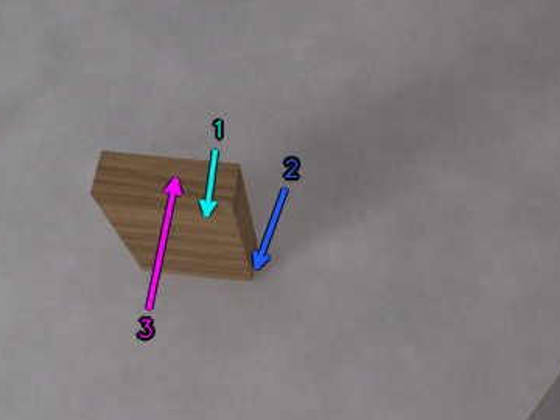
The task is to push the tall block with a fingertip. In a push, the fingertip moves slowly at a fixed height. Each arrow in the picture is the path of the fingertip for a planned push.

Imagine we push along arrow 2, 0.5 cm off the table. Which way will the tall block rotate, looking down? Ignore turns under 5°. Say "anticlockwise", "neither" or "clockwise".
clockwise
